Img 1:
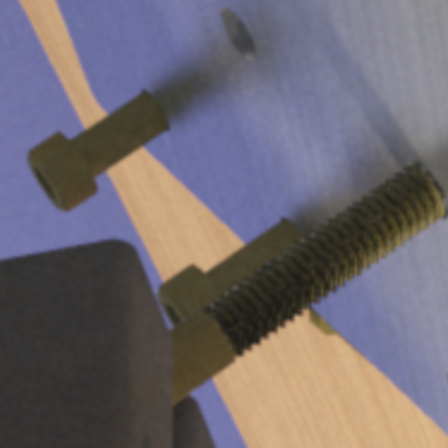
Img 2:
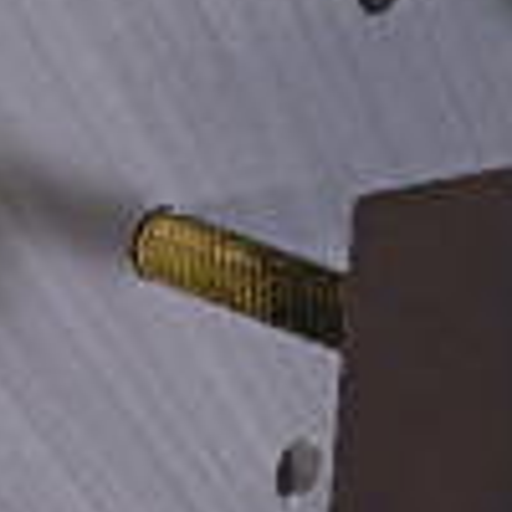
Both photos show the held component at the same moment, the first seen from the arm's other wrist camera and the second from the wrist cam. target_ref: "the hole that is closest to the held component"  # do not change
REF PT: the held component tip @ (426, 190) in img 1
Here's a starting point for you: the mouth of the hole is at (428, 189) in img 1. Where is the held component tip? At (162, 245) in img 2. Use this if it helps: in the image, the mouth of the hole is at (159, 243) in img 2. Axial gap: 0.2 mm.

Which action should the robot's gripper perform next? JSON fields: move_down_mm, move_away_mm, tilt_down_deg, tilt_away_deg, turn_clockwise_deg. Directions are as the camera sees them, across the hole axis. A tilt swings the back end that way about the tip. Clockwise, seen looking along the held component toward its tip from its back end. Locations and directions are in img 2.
{"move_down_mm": 0.0, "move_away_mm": 0.0, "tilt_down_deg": 0, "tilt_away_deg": 0, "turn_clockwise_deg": 0}
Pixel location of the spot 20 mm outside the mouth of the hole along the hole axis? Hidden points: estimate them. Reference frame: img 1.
(165, 371)
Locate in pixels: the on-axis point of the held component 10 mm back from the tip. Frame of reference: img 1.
(296, 280)
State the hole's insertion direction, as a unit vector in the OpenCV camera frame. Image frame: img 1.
[0.81, -0.57, 0.13]
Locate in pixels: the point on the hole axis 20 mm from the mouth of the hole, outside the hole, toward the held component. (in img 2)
(451, 350)
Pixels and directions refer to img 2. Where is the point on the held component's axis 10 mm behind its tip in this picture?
(301, 296)
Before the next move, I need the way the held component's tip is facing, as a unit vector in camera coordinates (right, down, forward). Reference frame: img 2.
[-0.81, -0.33, 0.49]
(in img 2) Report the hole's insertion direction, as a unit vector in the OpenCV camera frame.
[-0.81, -0.32, 0.49]
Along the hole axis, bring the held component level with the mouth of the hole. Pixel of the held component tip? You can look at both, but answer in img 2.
(160, 244)
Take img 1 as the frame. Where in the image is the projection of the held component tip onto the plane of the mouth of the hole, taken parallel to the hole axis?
(428, 189)
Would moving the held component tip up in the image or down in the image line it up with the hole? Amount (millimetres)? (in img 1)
0 mm
